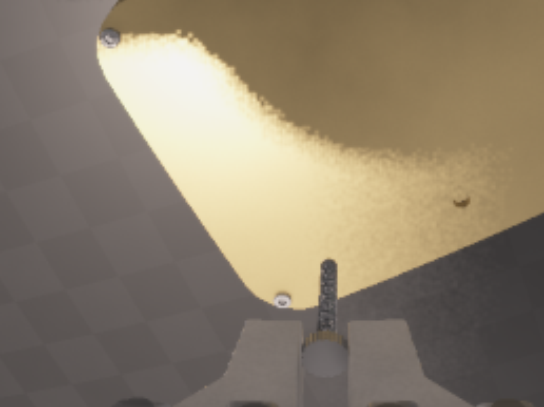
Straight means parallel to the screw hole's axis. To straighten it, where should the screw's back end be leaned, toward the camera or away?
It should be leaned away from the camera.

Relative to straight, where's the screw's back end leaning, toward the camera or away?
It's leaning toward the camera.

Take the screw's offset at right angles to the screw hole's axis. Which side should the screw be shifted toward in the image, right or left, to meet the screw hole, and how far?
Right, 26 mm

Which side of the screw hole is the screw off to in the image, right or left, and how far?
Left, 26 mm

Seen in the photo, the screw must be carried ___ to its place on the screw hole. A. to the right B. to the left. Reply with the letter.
A

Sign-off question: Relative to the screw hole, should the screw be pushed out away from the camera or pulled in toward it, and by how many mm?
Out away from the camera, 14 mm

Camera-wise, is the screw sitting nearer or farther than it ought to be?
nearer
